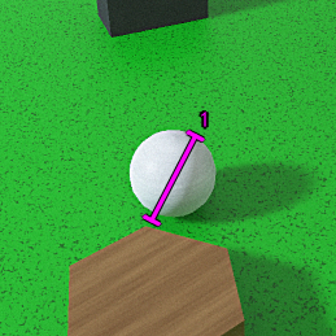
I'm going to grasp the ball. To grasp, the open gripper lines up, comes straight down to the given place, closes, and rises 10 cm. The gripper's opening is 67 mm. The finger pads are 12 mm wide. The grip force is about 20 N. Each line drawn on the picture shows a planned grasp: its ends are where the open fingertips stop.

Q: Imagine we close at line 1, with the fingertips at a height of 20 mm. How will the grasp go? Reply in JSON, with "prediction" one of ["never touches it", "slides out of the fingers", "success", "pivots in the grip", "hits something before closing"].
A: {"prediction": "success"}
